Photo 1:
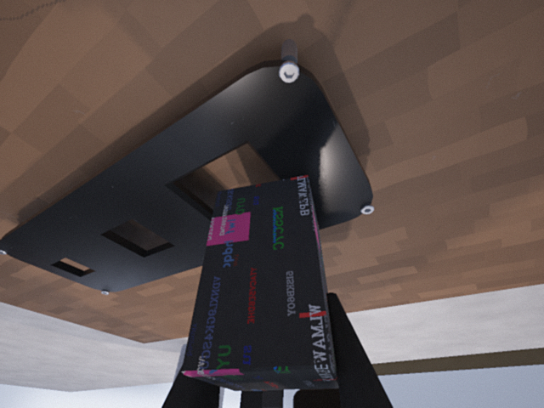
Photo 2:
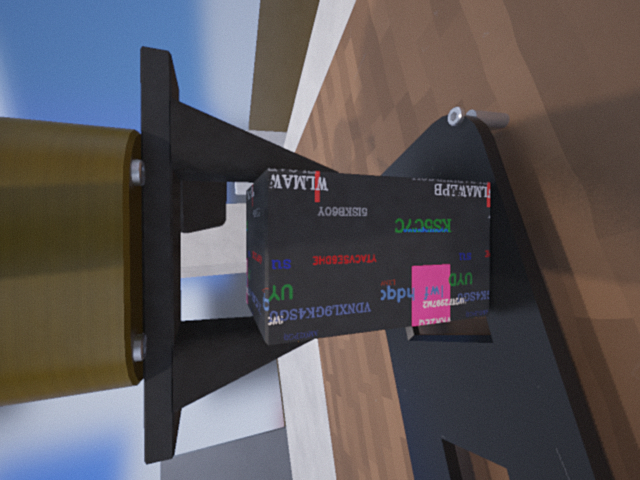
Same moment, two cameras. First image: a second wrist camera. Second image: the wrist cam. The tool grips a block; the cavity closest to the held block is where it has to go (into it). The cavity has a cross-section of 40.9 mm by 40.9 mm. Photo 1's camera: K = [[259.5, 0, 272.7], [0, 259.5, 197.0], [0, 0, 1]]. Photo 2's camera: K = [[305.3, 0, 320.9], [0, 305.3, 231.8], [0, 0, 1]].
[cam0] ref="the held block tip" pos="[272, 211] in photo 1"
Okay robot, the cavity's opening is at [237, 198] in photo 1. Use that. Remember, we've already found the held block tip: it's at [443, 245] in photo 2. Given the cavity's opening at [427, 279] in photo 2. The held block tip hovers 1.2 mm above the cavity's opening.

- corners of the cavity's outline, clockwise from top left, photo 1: [170, 186], [246, 146], [300, 209], [231, 233]
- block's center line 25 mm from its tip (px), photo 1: [272, 260]
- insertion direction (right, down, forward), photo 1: [0.05, -0.74, 0.67]
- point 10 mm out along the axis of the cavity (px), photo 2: [405, 282]
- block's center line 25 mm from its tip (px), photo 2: [379, 247]
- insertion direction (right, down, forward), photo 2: [0.94, -0.05, 0.33]
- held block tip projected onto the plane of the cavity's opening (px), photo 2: [446, 245]
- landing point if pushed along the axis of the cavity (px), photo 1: [272, 209]
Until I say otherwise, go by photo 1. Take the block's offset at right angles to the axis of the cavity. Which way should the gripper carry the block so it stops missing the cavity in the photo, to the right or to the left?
It should carry it to the left.
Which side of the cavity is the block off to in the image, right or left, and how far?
Right, 16.3 mm
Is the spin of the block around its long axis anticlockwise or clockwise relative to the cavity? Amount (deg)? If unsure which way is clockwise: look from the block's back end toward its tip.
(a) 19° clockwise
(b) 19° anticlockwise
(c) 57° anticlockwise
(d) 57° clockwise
a
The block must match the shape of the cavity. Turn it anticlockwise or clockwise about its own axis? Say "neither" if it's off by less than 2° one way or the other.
anticlockwise
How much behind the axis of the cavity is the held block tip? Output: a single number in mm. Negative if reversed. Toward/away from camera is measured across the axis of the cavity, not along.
4.7
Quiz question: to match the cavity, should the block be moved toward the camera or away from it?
Toward it
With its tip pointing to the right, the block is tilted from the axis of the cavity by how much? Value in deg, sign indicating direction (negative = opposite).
-3
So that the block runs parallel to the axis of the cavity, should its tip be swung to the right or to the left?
right
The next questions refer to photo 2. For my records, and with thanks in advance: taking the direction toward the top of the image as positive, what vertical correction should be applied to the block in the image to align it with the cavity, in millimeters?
-11.4 mm
